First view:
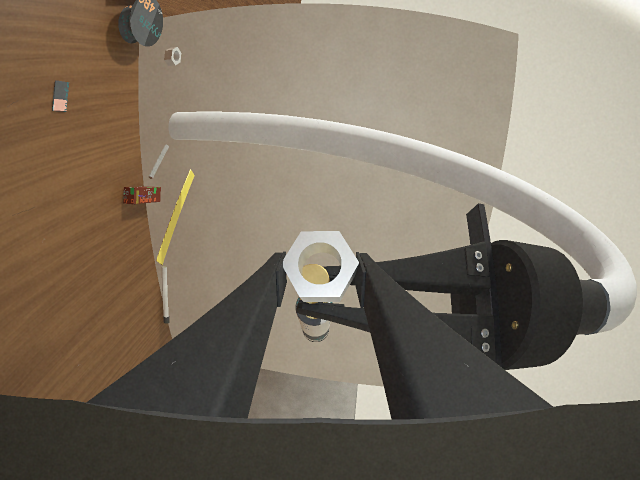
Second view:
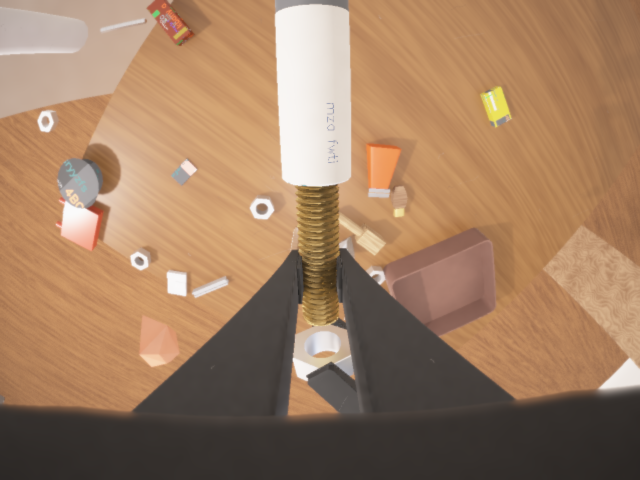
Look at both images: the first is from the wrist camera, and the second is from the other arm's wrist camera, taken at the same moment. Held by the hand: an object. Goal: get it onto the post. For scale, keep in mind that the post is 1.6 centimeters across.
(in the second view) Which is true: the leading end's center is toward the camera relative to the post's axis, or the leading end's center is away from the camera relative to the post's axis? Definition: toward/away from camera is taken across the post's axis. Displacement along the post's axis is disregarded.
Toward
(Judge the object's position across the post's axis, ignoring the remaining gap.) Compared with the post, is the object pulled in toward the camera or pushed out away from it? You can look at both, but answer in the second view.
Pulled in
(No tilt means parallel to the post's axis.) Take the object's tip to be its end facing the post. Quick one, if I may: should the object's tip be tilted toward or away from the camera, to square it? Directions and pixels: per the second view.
Away
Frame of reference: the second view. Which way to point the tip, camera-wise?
Away from the camera.
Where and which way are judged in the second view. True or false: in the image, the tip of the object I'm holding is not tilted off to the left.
False
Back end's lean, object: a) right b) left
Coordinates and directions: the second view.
a
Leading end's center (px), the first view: (321, 271)
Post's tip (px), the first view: (312, 279)
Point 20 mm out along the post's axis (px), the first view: (311, 264)
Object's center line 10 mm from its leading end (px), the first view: (320, 265)
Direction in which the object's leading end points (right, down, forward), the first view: [0.06, 0.32, 0.94]
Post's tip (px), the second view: (321, 315)
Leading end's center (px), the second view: (322, 344)
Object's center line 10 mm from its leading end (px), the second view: (325, 358)
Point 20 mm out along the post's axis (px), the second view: (322, 348)
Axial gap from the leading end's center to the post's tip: 13.1 mm
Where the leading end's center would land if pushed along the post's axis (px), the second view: (321, 321)
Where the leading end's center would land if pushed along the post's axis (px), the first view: (321, 280)
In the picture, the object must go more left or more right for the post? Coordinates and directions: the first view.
More left
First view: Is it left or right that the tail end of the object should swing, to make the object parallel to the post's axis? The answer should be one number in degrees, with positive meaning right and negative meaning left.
4
